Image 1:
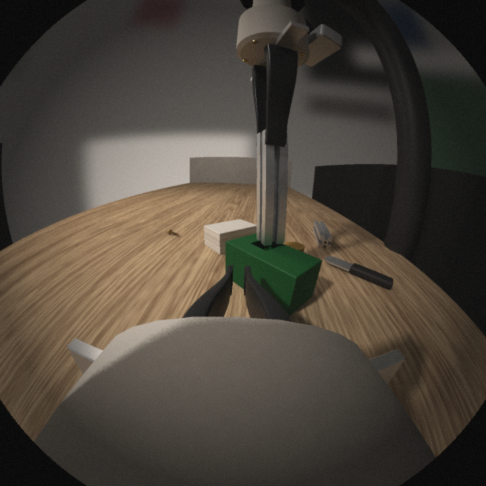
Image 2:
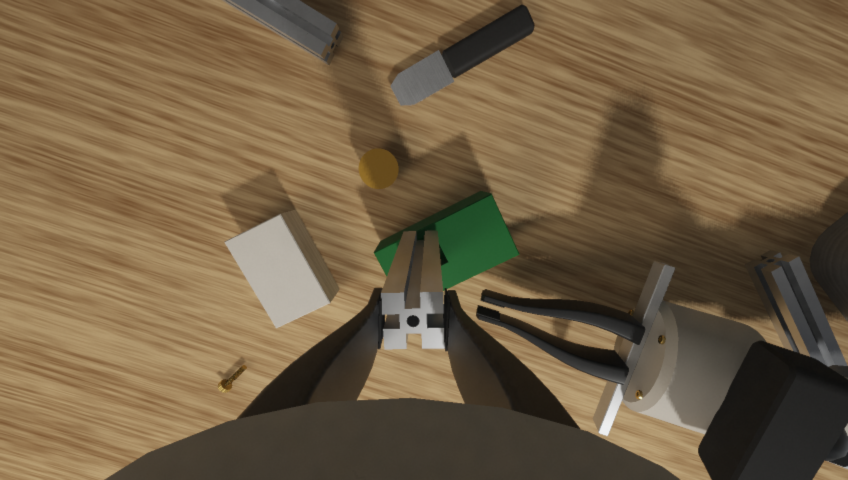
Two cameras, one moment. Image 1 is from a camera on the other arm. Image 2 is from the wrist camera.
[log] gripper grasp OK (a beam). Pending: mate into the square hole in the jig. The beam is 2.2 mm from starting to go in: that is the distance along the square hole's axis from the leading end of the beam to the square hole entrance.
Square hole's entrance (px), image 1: (265, 244)
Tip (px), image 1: (270, 240)
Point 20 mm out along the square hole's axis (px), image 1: (267, 223)
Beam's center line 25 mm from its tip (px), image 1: (271, 214)
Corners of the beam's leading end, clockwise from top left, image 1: (256, 238), (274, 236), (284, 243), (264, 245)
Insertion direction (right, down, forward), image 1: [-0.04, 0.92, 0.38]
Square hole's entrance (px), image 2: (425, 254)
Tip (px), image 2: (421, 247)
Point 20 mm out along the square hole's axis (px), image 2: (426, 262)
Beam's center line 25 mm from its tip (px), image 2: (419, 259)
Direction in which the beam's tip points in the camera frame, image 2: [0.02, -0.24, 0.97]
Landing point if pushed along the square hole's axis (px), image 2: (421, 246)
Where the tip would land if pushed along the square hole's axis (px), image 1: (269, 242)
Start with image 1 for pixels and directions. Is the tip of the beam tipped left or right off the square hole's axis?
Right
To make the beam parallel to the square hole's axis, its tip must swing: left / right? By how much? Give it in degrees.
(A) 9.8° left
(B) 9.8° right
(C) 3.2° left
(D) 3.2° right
C
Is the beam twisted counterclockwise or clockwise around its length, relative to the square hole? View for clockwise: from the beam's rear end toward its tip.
Clockwise
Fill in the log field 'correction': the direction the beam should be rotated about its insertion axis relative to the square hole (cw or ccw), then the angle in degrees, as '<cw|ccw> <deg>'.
ccw 24.8
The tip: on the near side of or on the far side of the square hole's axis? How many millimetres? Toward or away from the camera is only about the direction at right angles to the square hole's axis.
4.6 mm to the far side
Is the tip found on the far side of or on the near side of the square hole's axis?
Far side
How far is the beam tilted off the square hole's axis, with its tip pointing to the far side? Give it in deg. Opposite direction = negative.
-0.5
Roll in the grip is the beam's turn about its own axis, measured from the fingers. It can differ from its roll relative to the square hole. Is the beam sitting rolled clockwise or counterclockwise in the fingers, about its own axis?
Counterclockwise
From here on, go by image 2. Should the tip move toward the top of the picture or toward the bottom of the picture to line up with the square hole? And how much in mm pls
5.1 mm down
